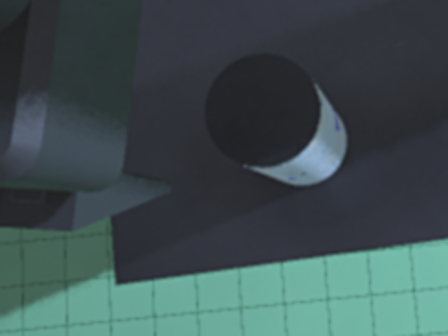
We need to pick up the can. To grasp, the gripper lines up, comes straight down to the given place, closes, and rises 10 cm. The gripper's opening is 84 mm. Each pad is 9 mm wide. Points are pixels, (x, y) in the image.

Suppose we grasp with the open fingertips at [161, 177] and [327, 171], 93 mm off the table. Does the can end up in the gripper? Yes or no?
No
